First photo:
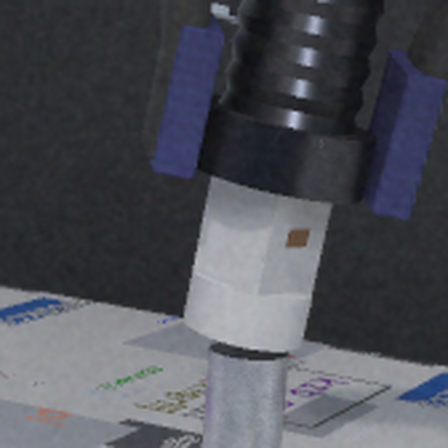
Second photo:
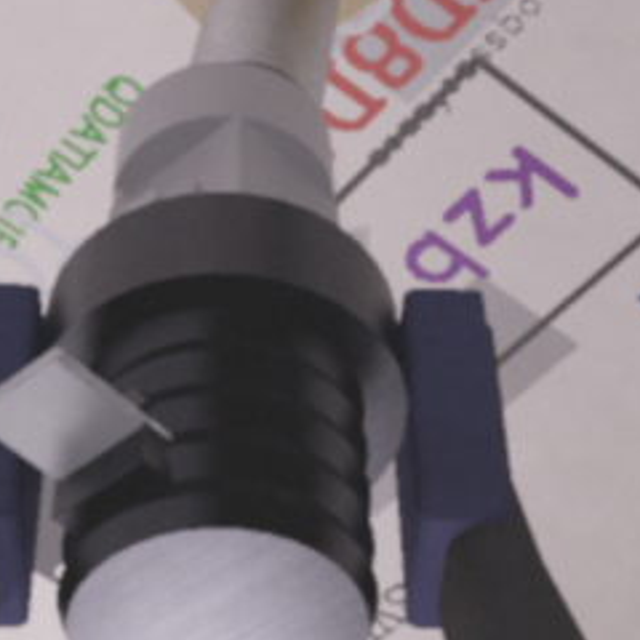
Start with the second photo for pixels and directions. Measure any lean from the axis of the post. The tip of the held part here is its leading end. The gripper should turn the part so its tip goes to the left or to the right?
So the tip goes to the right.
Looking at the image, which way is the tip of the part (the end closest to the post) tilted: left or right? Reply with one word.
left
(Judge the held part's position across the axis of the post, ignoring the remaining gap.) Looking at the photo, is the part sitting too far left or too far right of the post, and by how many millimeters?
Too far left, 2 mm
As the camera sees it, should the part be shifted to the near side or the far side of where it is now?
the near side
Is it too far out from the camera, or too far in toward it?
Too far out from the camera, 1 mm.
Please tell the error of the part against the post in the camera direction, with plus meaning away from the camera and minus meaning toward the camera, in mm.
+1 mm
